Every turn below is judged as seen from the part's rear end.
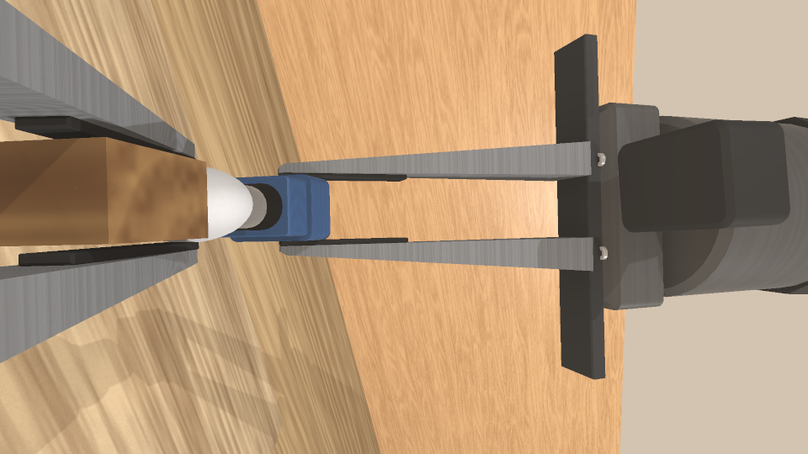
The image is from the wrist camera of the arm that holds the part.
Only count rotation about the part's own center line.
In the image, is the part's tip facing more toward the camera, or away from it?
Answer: Away
